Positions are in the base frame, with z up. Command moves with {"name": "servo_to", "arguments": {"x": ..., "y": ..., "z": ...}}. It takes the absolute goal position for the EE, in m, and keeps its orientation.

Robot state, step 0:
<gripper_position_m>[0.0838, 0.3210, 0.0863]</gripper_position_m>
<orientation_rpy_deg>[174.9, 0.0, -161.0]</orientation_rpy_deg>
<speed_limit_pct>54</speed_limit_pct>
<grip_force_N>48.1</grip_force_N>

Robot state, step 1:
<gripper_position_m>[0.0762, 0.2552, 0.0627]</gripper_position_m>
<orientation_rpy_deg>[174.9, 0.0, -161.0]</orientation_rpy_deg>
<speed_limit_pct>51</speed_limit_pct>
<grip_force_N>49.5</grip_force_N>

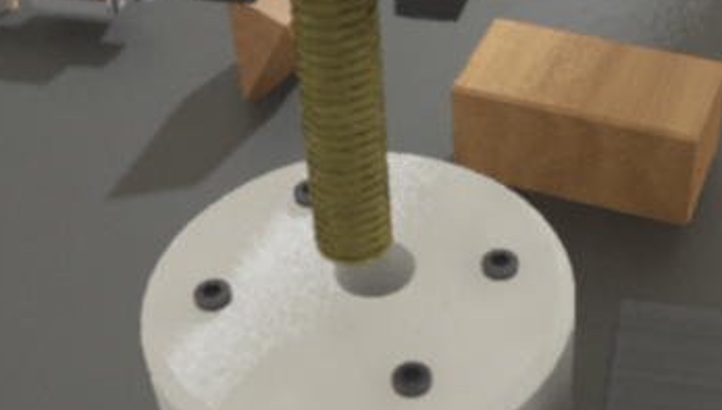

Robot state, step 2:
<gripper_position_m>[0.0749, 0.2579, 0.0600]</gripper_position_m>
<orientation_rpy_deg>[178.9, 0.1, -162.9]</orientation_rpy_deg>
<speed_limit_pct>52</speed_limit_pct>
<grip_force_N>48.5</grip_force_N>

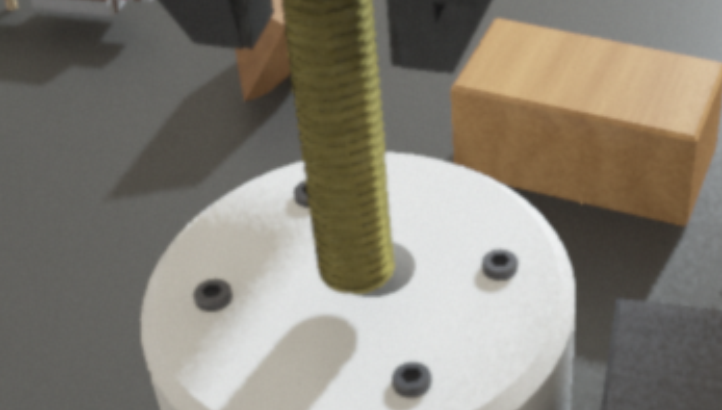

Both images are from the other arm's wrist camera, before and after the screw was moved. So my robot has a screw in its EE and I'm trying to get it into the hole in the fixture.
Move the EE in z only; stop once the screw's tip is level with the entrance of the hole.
{"name": "servo_to", "arguments": {"x": 0.0749, "y": 0.2579, "z": 0.0562}}

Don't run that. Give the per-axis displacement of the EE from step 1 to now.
[-0.0013, 0.0027, -0.0027]
